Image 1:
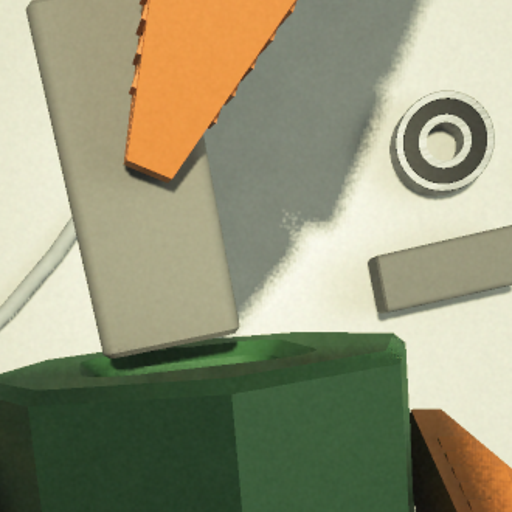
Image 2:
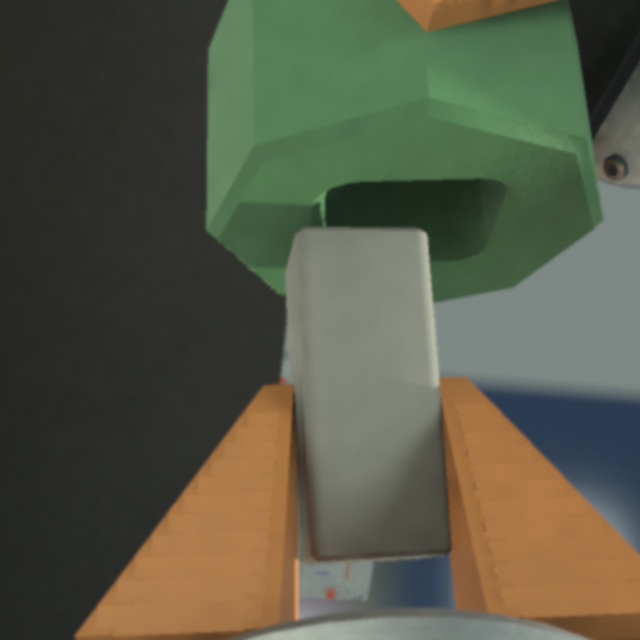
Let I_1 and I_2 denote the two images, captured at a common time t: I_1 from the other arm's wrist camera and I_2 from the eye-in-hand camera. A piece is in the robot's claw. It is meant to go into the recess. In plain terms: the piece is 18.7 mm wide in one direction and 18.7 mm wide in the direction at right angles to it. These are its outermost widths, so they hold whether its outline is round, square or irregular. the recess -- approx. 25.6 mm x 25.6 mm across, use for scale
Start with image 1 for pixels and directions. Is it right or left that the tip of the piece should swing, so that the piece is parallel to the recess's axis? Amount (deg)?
6° left
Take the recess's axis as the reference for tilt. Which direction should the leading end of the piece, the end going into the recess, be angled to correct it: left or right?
left
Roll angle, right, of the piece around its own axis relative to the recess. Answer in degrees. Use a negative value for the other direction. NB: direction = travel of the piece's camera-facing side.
-8
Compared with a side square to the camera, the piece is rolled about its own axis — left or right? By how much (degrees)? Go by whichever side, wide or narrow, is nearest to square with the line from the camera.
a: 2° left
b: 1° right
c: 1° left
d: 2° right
a
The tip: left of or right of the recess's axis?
Left
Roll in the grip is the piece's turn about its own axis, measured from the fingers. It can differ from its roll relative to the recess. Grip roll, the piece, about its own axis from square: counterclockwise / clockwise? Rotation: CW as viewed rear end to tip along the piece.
Clockwise
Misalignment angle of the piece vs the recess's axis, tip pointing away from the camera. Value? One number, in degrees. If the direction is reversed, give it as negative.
2
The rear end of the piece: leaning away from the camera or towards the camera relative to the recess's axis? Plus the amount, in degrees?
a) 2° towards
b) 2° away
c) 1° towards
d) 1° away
a
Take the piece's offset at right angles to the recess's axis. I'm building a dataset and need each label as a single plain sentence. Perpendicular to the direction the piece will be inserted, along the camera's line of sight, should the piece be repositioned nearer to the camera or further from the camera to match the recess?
It should be repositioned nearer to the camera.
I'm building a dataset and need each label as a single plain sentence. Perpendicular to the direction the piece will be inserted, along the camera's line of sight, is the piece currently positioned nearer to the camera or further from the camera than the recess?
It is positioned further from the camera.
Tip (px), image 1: [173, 339]
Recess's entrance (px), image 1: [190, 356]
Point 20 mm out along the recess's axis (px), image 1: [175, 201]
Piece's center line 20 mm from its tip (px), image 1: [143, 197]
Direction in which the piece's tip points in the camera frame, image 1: [0.20, 0.96, 0.21]
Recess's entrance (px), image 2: [411, 234]
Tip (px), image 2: [352, 251]
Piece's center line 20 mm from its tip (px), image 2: [360, 382]
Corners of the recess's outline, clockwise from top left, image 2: [325, 190], [514, 185], [482, 271], [325, 275]
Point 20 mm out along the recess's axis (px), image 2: [420, 361]
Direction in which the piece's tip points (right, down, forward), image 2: [-0.06, -0.98, 0.21]
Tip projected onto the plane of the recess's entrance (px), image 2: [351, 240]
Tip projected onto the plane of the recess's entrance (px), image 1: [174, 352]
